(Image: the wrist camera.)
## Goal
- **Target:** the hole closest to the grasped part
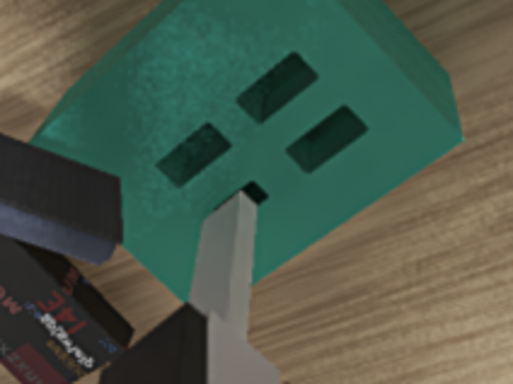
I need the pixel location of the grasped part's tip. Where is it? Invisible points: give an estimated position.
(230, 212)
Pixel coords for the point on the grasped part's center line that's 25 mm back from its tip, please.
(222, 270)
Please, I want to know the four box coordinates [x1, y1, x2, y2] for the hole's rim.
[212, 179, 270, 226]
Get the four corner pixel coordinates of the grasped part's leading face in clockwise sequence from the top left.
(206, 220), (240, 192), (254, 204), (219, 232)
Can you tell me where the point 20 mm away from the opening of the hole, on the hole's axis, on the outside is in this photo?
(230, 249)
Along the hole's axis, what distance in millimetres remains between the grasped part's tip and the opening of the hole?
1 mm
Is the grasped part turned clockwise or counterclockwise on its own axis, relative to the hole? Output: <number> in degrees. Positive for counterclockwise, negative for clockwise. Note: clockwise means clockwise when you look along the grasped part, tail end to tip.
1
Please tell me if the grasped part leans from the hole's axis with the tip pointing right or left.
left
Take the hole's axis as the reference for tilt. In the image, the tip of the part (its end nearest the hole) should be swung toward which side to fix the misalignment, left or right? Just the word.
right
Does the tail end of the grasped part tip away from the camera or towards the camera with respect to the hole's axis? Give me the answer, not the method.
towards
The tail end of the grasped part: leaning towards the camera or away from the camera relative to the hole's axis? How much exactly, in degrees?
2° towards
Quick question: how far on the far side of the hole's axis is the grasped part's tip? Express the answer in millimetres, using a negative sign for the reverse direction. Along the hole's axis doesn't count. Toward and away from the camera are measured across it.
3
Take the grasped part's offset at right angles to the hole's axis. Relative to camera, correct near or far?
Near
